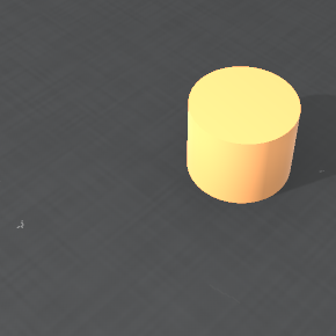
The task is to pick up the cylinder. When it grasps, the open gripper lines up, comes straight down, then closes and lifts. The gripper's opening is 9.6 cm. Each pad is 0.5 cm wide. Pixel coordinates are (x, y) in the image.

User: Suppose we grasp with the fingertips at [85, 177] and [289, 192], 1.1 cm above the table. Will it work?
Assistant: No
